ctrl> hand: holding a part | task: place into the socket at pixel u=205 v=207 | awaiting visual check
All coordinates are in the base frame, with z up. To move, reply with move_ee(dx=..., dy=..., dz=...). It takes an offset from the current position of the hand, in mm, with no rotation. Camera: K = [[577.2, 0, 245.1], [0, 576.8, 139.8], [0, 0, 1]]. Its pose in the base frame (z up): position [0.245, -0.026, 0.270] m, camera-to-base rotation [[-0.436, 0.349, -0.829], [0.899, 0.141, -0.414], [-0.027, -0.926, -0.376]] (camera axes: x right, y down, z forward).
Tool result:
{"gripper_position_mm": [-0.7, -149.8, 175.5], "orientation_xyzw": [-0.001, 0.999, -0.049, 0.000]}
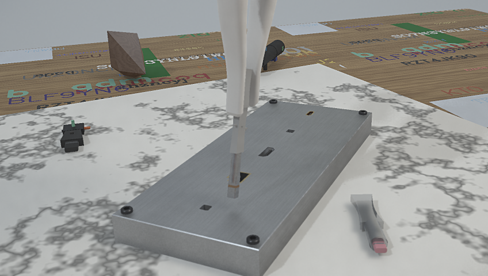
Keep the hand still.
move_ee(dx=0.0, dy=0.0, dz=0.0)
